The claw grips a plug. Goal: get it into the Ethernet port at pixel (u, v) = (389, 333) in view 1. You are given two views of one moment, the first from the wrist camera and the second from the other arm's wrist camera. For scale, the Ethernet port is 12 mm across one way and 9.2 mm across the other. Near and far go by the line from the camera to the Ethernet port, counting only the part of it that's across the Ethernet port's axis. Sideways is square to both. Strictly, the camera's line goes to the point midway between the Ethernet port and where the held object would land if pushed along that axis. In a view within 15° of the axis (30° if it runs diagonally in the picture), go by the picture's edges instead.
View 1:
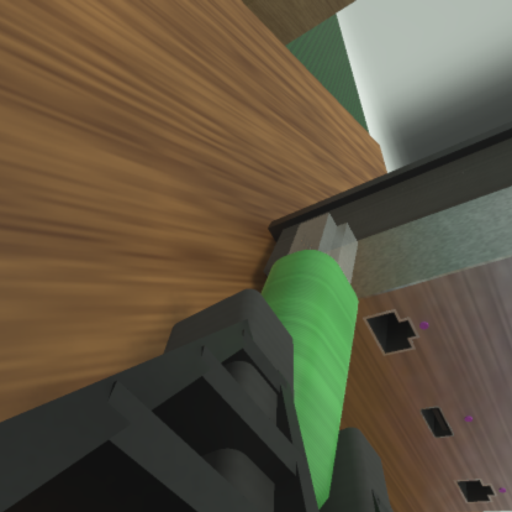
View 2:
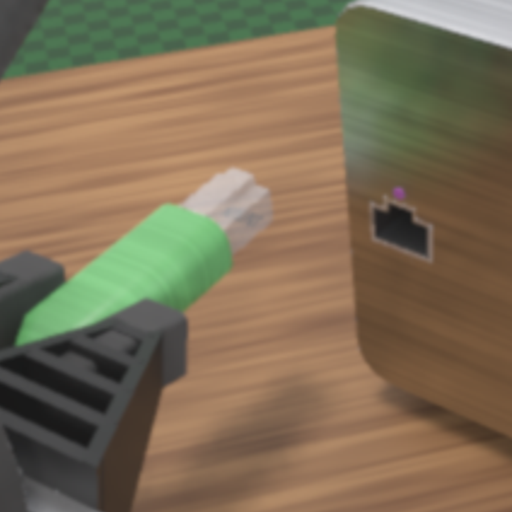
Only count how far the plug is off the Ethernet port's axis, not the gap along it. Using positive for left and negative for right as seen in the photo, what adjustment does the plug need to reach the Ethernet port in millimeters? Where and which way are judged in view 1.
-16.4 mm

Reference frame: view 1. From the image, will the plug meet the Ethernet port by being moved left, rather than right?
No

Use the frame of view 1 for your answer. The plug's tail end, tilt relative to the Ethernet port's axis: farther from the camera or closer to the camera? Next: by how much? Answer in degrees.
3 degrees farther

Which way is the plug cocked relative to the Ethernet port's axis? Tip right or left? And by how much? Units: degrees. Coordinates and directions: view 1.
1 degree left

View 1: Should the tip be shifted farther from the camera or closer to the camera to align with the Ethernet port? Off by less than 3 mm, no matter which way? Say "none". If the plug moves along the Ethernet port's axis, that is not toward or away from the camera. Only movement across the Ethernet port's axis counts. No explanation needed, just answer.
Farther

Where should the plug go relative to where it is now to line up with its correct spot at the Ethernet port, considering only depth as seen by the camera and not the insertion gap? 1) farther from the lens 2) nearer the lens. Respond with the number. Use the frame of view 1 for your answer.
1
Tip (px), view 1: (327, 241)
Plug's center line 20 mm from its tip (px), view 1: (309, 306)
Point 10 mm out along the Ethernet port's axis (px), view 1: (387, 363)
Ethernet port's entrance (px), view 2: (401, 232)
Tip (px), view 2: (247, 195)
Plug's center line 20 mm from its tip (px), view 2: (179, 253)
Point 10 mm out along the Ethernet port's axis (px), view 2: (368, 261)
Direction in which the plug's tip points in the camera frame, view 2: [0.53, -0.57, 0.63]
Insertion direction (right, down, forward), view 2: [0.56, -0.55, 0.62]
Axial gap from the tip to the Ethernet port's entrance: 5.3 mm
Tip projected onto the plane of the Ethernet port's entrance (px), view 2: (265, 181)
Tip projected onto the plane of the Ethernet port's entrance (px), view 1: (331, 228)

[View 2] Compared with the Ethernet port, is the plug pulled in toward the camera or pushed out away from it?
Pushed out

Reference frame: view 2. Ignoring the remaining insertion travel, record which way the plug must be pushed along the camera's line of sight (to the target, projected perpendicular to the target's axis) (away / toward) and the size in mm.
Toward, 21.3 mm
